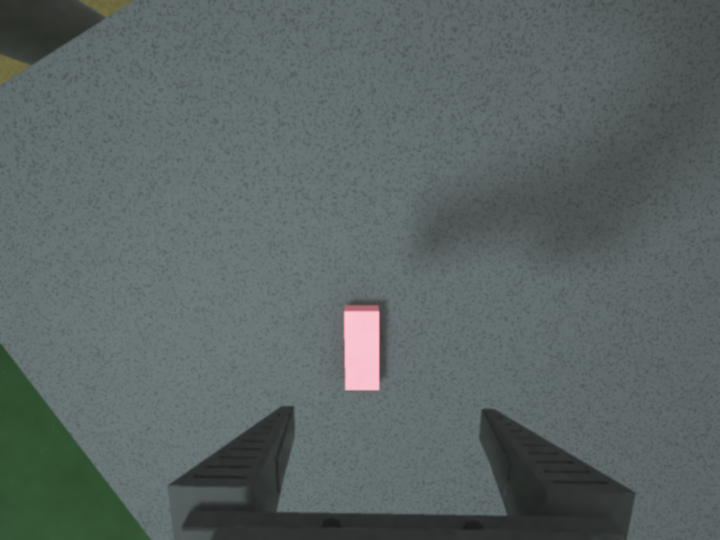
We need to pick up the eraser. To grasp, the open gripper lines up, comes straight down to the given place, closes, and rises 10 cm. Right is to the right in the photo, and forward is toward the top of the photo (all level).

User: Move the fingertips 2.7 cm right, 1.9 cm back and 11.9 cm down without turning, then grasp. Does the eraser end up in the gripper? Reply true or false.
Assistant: false
